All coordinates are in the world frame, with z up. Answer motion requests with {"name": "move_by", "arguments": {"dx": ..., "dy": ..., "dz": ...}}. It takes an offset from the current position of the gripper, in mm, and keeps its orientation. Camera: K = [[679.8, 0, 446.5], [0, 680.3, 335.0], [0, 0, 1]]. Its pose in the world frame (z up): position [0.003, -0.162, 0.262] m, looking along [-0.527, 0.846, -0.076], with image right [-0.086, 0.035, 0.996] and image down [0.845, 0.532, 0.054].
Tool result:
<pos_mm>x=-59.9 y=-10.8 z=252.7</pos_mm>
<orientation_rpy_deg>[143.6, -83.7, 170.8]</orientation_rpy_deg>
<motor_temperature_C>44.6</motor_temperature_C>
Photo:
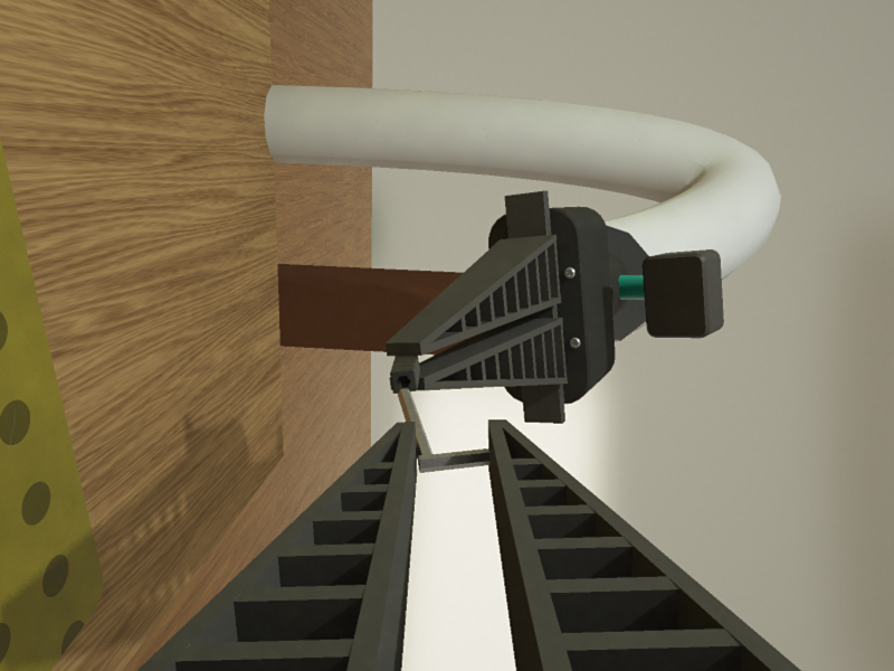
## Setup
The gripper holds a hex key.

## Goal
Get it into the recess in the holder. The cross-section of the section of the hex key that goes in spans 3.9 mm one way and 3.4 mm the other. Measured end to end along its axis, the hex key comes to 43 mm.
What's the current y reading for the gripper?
-10.8
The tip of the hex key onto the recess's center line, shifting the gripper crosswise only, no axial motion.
{"name": "move_by", "arguments": {"dx": 0.3, "dy": 0.2, "dz": -0.9}}
